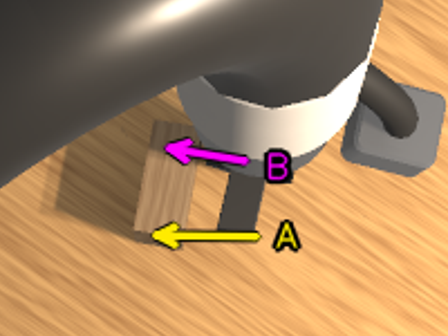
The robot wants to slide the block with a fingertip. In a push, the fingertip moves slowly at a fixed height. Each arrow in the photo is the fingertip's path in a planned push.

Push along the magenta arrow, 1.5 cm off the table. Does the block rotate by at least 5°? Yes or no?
Yes
